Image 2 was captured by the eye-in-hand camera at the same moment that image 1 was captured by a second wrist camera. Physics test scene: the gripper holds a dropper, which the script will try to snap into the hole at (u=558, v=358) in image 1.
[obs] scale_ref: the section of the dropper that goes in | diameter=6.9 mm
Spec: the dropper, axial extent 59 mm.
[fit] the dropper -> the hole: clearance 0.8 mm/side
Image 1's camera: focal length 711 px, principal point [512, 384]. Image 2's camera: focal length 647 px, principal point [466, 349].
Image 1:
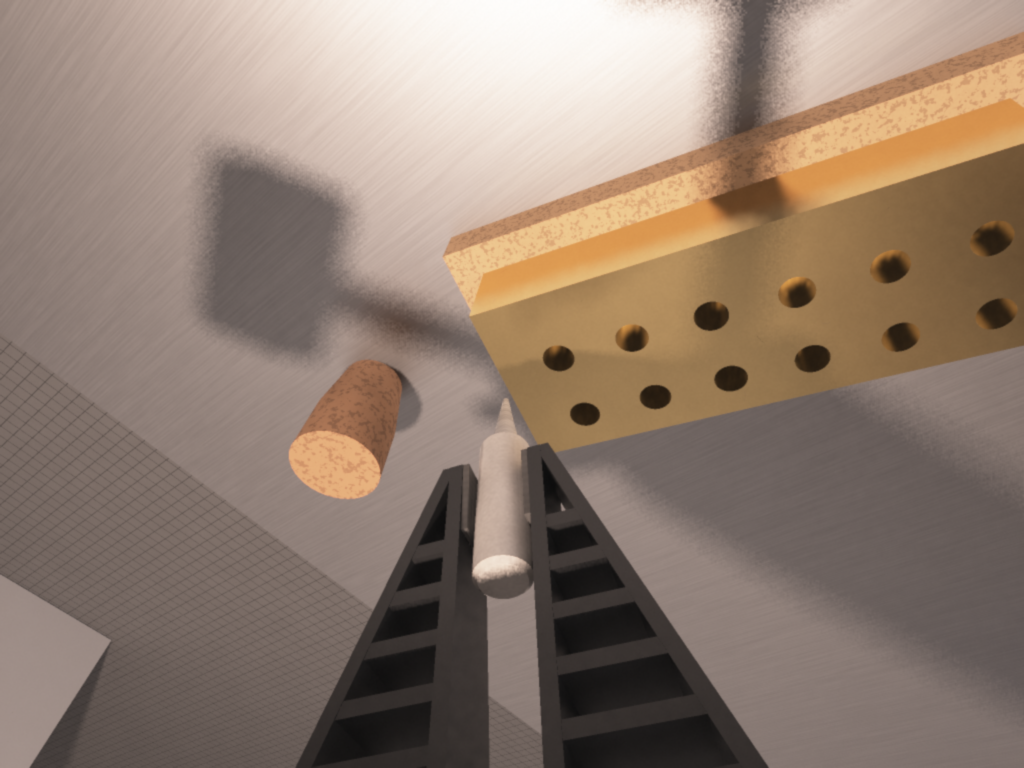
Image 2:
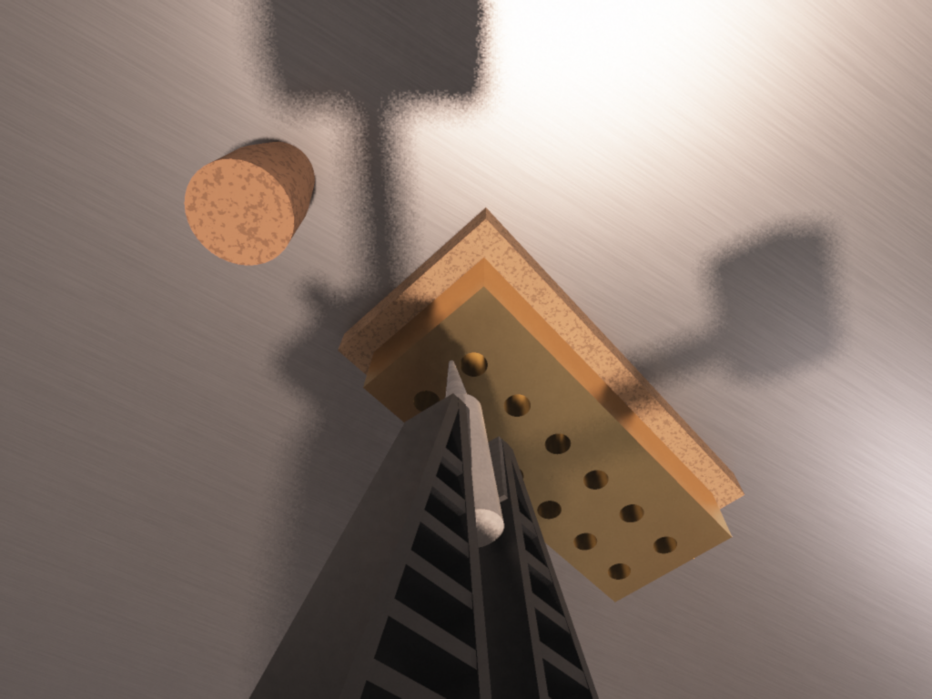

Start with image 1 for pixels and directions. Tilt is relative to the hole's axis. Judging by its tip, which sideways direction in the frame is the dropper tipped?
Left
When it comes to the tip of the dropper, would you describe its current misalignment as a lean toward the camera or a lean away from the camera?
Away
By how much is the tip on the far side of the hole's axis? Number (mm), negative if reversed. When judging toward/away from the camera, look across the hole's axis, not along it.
3.7
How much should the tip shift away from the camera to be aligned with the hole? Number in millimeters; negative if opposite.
-3.7
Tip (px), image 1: [505, 400]
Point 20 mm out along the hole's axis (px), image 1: [551, 406]
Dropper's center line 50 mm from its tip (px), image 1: [503, 545]
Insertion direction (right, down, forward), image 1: [0.13, -0.61, 0.78]
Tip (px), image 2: [451, 362]
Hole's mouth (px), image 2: [473, 364]
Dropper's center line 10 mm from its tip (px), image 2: [454, 384]
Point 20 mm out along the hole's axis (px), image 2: [472, 401]
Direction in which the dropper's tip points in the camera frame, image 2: [-0.10, -0.56, 0.82]
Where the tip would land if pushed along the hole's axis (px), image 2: [454, 334]
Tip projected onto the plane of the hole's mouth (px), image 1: [514, 361]
